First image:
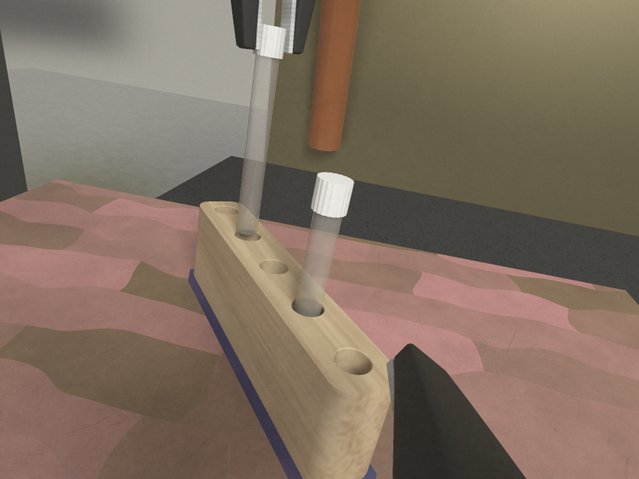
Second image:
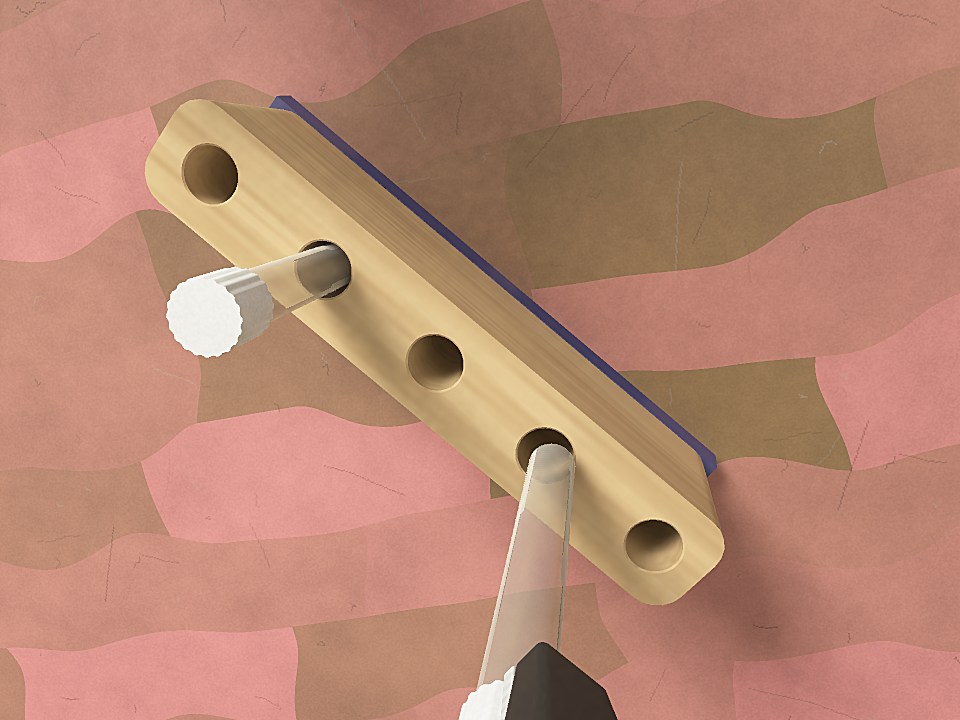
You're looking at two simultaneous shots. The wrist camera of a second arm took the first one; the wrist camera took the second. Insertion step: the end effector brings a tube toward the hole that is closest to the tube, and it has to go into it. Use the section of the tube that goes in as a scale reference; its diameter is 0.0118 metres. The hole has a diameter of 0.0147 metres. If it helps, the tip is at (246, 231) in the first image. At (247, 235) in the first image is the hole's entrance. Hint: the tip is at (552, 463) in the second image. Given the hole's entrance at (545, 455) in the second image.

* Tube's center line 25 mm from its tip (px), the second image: (545, 506)
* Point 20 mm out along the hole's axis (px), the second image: (537, 487)
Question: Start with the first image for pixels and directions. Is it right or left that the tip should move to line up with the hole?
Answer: Right
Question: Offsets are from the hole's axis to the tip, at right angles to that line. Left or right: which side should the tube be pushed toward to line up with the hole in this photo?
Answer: right
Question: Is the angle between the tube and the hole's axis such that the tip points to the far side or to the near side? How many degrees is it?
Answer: Near side, 0.7°
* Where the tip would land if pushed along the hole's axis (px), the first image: (246, 233)
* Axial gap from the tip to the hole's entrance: 1.2 mm
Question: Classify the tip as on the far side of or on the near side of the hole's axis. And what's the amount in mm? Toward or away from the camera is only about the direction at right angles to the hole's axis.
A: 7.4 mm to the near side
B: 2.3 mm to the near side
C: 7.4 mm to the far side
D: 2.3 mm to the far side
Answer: D
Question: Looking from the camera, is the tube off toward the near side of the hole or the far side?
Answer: Far side
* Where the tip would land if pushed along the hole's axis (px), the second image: (552, 462)
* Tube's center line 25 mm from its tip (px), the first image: (251, 190)
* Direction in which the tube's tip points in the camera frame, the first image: [-0.17, 0.90, 0.39]
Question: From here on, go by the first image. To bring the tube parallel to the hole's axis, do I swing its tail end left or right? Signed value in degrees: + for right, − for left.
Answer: +0.9
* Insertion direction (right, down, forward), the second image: [0.17, -0.25, 0.95]
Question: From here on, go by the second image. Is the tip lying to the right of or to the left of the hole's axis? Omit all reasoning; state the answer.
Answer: Right
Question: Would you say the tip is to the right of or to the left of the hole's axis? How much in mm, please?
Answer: Right, 2.1 mm
